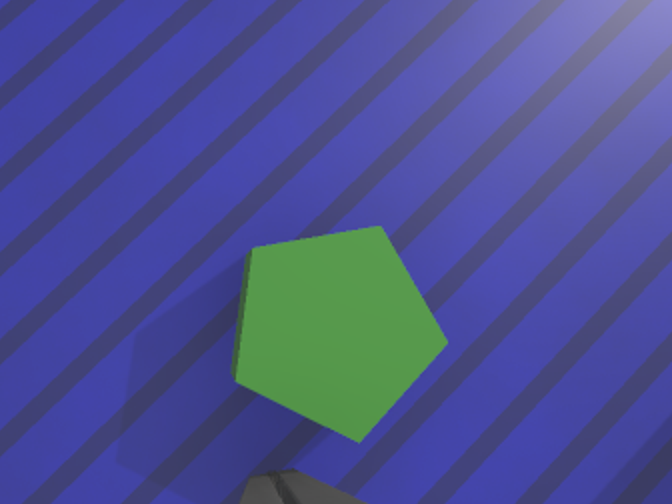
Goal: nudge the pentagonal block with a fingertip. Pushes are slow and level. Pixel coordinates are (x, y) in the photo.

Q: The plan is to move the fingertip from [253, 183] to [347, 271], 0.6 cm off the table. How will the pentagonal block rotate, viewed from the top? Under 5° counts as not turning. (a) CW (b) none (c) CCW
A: a
